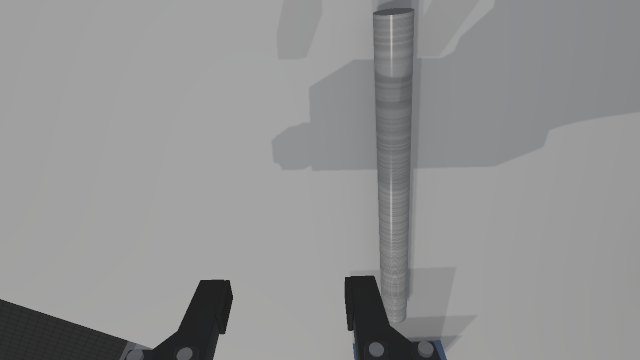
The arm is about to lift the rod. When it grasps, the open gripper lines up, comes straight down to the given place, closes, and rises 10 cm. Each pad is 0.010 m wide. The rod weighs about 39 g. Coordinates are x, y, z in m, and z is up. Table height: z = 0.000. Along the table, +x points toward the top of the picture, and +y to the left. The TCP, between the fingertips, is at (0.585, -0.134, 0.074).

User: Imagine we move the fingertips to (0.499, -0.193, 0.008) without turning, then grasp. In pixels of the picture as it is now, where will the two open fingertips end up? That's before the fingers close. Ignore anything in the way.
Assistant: (355, 298) and (421, 297)

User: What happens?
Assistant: It's held firmly, and lifts cleanly.

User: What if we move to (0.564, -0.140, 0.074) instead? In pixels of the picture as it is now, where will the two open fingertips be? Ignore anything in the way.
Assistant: (253, 323) and (357, 320)

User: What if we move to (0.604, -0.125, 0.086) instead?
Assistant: (191, 278) and (321, 274)

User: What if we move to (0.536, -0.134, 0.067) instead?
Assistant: (247, 348) and (339, 346)

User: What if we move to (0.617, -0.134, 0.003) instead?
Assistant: (249, 135) and (336, 133)

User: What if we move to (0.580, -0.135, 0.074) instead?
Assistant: (235, 298) and (346, 295)

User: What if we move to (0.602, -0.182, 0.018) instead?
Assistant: (344, 175) and (432, 173)

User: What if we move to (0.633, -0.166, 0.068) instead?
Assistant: (312, 173) and (442, 170)

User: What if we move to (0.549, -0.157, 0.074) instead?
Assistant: (295, 344) and (394, 341)
